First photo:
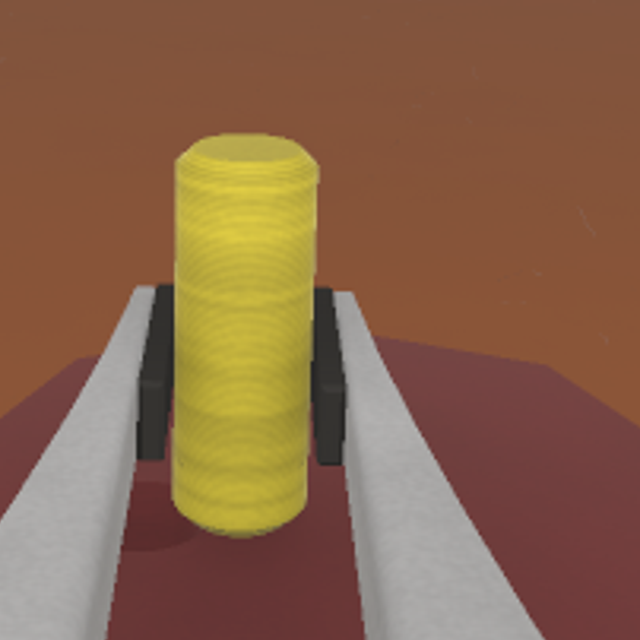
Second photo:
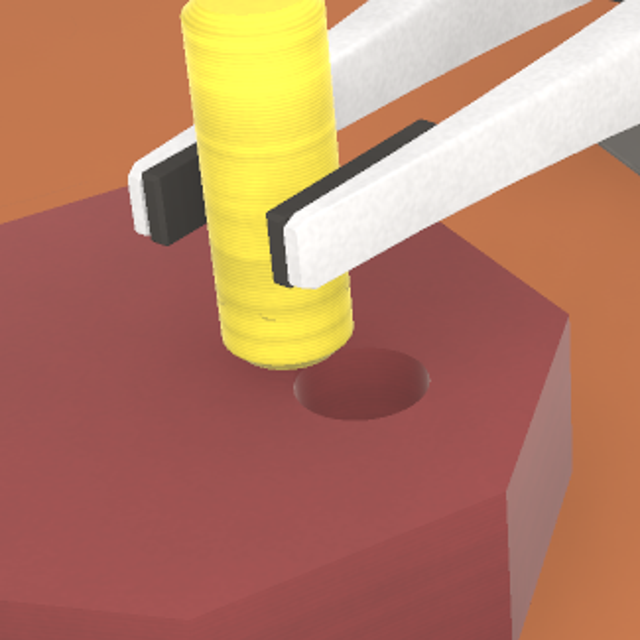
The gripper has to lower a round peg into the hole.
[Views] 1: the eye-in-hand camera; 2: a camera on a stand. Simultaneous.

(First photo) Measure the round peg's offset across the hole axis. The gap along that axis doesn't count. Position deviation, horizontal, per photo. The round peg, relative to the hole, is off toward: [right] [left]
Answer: Right

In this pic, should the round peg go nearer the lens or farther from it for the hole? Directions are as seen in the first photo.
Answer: Farther

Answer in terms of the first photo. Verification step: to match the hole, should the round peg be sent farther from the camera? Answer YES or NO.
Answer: YES
